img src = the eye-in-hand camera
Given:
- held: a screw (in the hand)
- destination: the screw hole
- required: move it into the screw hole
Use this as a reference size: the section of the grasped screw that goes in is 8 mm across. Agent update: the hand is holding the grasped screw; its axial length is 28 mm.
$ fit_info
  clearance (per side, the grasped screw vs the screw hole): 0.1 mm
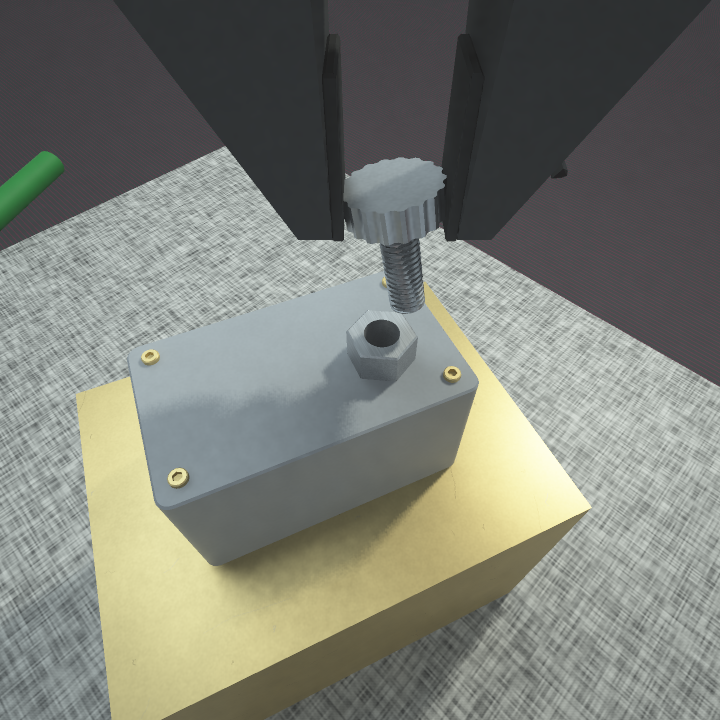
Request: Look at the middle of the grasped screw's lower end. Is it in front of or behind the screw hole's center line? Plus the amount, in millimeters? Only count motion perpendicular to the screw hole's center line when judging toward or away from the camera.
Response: Behind, 3 mm

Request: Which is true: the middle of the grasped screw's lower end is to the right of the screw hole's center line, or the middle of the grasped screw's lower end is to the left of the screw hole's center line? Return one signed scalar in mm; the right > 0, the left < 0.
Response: 5

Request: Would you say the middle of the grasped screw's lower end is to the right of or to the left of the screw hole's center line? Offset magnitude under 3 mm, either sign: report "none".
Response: Right

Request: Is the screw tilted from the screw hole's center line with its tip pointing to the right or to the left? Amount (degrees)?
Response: Right, 9°

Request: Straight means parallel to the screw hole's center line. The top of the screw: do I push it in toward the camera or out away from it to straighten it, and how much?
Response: In toward the camera, 4 degrees

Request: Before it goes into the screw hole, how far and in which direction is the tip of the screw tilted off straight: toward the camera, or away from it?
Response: 4° toward the camera
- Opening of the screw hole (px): (381, 333)
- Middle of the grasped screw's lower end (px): (407, 302)
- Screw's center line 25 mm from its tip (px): (393, 199)
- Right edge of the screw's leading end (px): (425, 301)
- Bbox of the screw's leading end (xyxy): [390, 291, 424, 314]
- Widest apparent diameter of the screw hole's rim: 36 px
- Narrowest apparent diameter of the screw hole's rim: 28 px
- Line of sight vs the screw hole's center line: 40°
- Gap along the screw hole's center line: 7 mm
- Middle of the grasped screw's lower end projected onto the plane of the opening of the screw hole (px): (405, 323)
